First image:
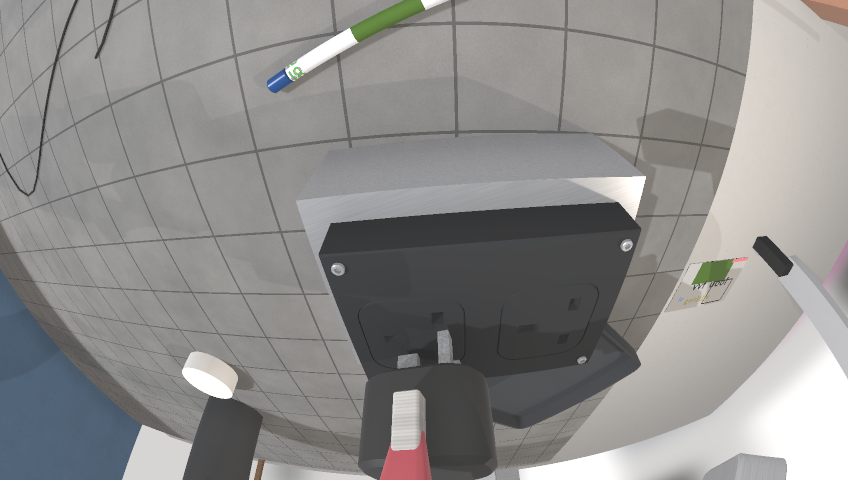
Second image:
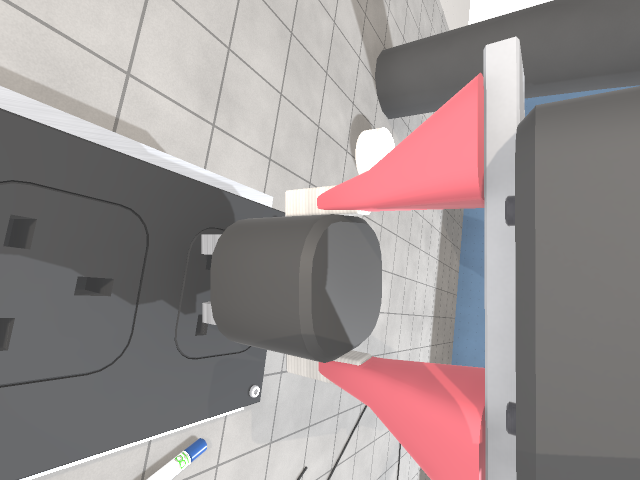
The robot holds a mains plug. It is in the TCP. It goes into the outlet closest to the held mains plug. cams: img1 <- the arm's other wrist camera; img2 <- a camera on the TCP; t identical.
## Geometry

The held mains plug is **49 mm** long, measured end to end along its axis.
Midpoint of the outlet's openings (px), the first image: [414, 338]
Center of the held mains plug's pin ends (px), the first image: [427, 353]
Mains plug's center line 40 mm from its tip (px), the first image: [428, 450]
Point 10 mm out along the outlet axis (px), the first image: [414, 359]
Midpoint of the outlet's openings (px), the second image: [228, 293]
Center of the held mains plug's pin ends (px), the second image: [228, 275]
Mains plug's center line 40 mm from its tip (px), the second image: [324, 282]
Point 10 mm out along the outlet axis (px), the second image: [248, 296]
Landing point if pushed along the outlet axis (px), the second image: [222, 274]
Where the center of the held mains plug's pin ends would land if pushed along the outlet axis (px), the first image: [427, 347]

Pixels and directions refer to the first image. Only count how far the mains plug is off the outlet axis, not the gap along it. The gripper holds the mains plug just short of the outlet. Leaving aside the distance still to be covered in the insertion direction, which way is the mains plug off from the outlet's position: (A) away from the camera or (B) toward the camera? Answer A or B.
A

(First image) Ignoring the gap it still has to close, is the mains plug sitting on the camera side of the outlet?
No

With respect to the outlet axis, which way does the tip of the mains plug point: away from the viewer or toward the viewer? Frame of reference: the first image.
Toward

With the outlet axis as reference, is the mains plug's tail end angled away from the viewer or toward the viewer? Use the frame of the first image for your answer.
Away

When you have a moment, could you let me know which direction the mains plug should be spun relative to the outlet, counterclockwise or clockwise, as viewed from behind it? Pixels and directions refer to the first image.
Clockwise

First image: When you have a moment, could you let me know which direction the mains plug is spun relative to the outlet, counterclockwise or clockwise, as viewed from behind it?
Counterclockwise

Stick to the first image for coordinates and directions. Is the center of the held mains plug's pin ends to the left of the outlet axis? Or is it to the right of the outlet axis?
Right

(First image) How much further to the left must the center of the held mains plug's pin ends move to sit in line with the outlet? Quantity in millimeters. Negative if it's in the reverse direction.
4.9

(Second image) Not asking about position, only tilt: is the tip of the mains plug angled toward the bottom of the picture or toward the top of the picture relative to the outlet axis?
Down

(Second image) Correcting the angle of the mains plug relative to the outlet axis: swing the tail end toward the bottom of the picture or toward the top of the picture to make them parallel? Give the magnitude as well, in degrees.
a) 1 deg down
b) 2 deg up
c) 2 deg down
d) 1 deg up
c
